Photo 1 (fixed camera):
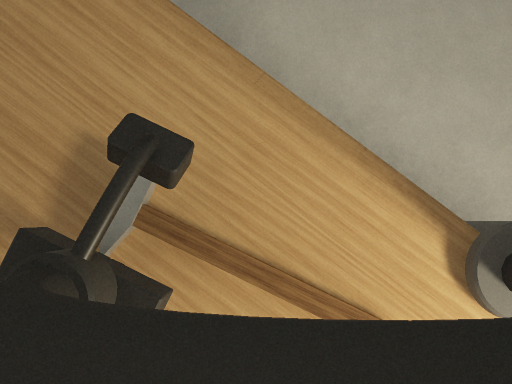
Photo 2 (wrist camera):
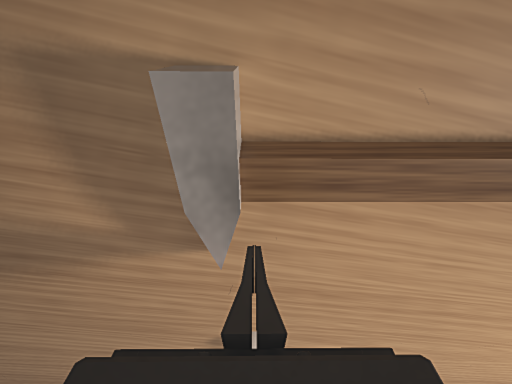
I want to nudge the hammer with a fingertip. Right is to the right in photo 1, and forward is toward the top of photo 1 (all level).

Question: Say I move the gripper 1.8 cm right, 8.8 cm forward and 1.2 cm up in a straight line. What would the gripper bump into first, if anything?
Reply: The hammer
